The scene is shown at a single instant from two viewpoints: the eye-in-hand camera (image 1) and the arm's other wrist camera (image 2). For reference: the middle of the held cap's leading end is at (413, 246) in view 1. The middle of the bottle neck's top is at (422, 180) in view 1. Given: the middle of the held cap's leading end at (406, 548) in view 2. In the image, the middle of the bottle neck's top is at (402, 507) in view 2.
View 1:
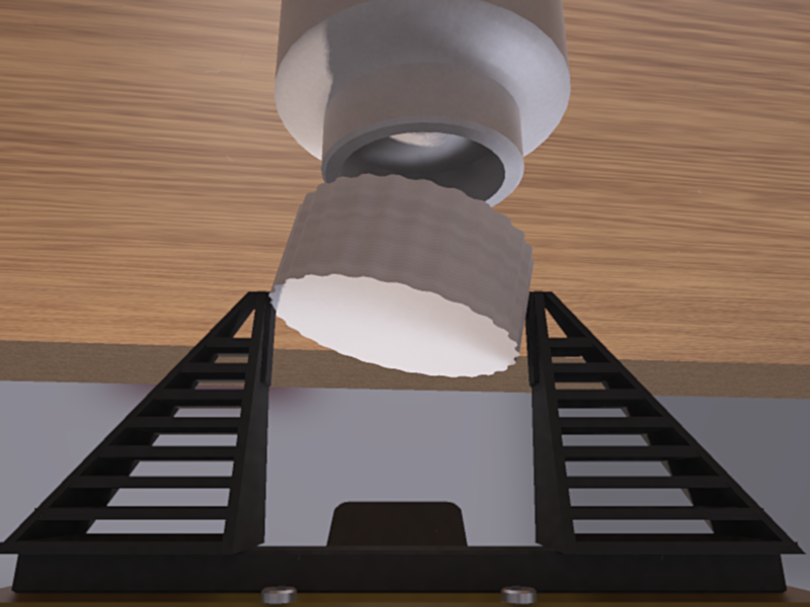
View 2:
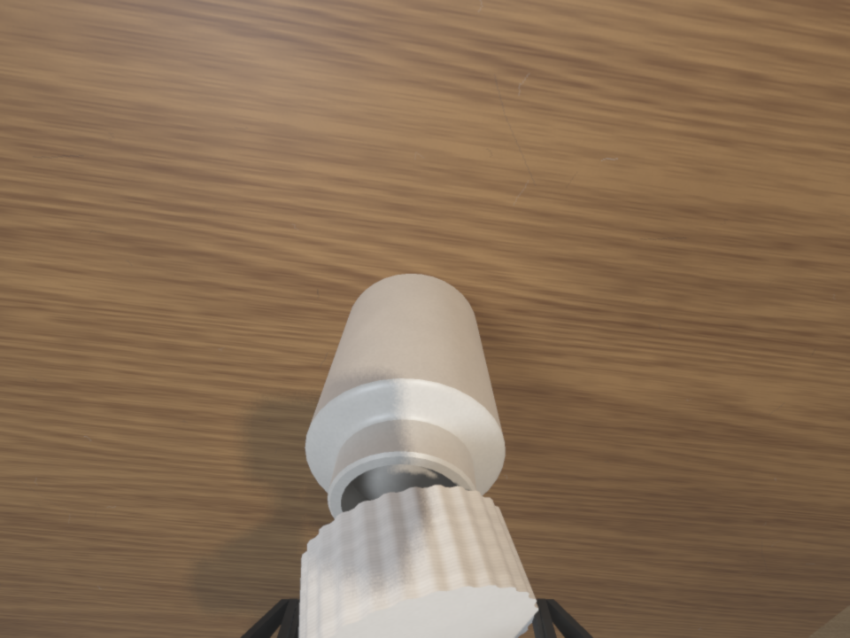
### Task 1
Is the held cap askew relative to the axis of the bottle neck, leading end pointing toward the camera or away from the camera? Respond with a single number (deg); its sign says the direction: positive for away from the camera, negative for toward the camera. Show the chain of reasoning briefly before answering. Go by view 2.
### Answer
If it were straight, the held cap would be seen about 60° from end-on
It's seen about 64° from end-on
Its tail end leans 64 - 60 = 4° away from the camera, so its leading end points toward the camera
So: -4
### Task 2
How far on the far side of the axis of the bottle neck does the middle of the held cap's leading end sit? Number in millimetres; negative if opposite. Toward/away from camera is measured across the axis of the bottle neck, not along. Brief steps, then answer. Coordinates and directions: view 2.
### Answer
View 2: leading end at (406, 548), bottle neck at (402, 507)
View 1: leading end at (413, 246), bottle neck at (422, 180)
Let g be the gap along the axis, d the offset away from view 2's camera, and s the offset to the right in view 2
s ≈ 1.4 mm
In view 2 it looks 8.4 mm out along the axis: 0.82 g + 0.57 d = 8.4
In view 1 it looks 12.4 mm out along the axis: 0.87 g - 0.5 d - 0.04 s = 12.4
Solving: g = 12.5 mm, d = -3.2 mm
So: -3.2
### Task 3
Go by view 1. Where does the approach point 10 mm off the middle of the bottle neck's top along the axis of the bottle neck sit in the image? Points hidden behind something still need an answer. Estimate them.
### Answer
(422, 227)
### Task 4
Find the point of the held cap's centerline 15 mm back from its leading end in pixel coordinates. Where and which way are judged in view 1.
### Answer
(396, 317)
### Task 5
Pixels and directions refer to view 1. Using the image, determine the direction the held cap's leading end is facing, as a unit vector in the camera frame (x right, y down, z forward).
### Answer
[0.22, -0.90, 0.37]
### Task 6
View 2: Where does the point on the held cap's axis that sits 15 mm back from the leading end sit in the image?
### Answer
(420, 627)
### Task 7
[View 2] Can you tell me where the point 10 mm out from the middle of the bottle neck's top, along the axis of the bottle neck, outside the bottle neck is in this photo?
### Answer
(400, 545)
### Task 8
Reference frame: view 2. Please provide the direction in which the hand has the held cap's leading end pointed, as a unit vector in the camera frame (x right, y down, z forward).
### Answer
[-0.22, -0.54, 0.81]
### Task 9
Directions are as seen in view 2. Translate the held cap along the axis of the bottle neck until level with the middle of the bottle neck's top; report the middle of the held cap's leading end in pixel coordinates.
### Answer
(408, 499)
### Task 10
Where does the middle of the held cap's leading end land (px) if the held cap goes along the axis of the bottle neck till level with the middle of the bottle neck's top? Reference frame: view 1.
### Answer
(413, 188)
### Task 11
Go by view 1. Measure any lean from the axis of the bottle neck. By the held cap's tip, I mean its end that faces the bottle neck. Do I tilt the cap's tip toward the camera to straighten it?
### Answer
Yes.
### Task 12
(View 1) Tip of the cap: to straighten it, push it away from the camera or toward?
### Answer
Toward
